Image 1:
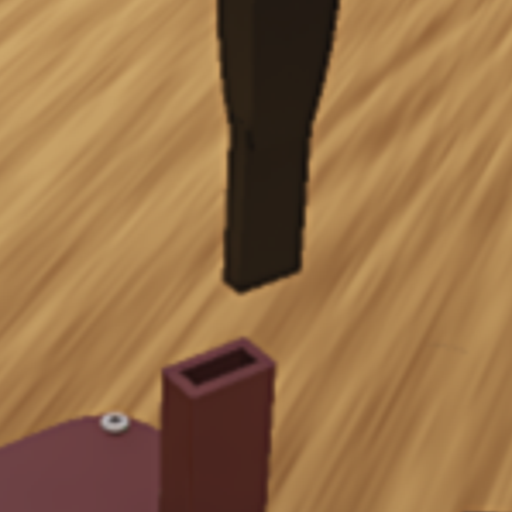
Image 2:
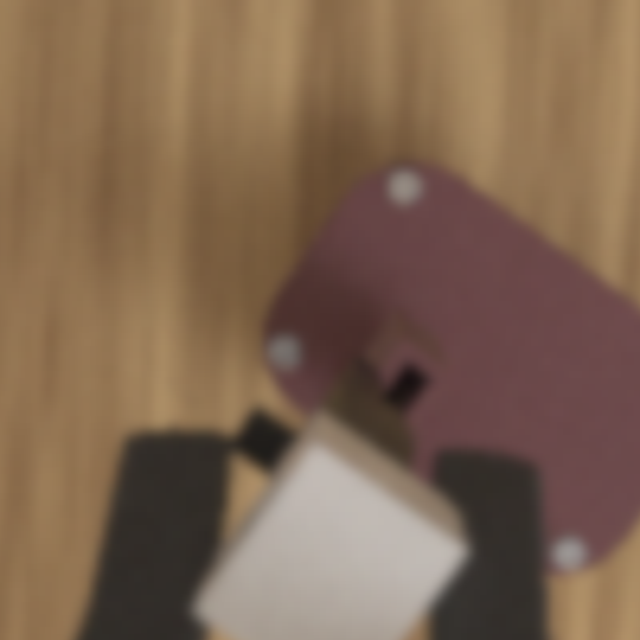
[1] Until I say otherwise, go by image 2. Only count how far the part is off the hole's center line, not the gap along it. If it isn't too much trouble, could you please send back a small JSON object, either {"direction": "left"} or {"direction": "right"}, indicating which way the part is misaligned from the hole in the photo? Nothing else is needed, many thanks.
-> {"direction": "left"}
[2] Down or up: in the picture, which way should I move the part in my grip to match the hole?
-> down
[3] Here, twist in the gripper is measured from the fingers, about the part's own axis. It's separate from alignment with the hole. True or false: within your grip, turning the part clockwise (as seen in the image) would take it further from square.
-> True
